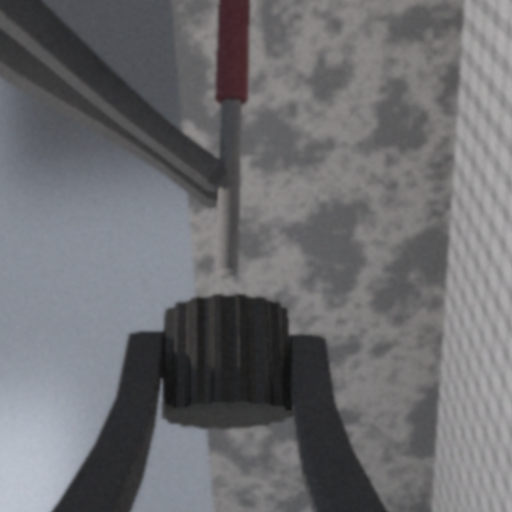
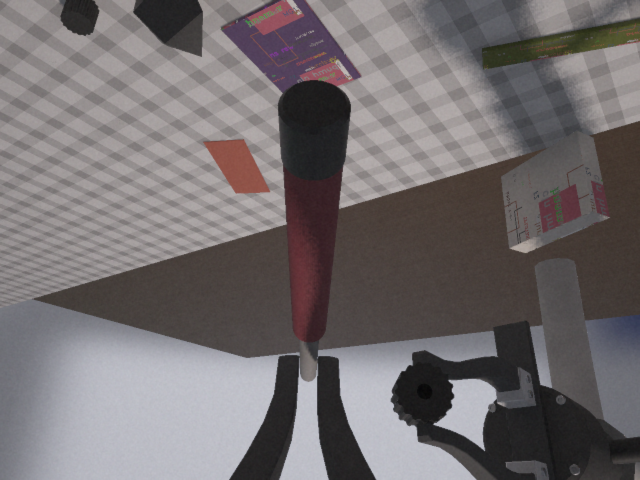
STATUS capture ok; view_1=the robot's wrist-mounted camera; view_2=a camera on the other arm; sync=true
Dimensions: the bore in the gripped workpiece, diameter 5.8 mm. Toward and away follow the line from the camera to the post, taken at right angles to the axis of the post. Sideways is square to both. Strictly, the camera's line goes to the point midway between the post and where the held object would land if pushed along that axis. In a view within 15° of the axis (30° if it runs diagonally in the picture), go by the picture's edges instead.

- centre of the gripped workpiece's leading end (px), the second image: (424, 391)
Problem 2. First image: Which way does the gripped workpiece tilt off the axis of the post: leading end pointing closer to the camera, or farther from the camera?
farther
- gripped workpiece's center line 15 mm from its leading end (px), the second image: (418, 398)
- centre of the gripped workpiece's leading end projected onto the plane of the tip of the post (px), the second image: (436, 377)
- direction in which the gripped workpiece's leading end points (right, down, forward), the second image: [-0.03, -0.46, -0.89]
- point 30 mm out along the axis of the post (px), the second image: (307, 394)
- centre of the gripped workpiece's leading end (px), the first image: (226, 314)
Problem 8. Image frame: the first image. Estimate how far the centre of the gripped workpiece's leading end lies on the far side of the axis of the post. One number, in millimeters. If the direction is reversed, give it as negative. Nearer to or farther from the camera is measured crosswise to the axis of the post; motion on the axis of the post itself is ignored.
-44
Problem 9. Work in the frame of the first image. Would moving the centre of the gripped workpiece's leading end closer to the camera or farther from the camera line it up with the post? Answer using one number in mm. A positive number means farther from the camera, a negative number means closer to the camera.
44
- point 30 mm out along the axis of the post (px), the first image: (223, 410)
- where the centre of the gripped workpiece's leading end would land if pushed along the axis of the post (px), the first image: (229, 207)
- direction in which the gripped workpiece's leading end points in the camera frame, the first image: [-0.03, -0.86, 0.51]
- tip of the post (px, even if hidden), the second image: (308, 374)
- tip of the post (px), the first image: (226, 276)
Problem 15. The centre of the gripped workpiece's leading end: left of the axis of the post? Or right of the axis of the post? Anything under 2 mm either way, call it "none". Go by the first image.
none
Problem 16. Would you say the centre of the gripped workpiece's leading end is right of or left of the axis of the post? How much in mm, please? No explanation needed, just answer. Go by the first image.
0 mm
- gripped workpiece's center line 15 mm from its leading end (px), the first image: (227, 401)
